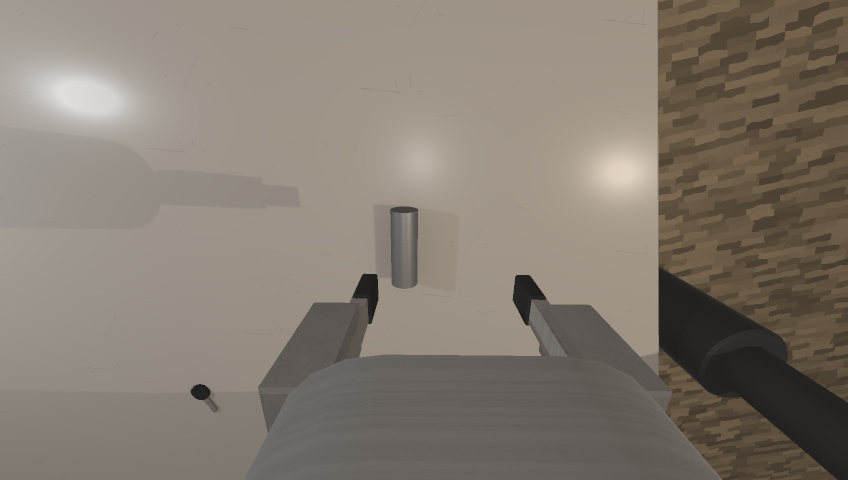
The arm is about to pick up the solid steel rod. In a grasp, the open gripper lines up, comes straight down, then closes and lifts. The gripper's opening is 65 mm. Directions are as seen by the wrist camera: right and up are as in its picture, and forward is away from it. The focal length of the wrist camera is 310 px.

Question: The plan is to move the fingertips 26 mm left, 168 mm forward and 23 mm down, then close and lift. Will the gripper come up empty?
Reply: Yes.
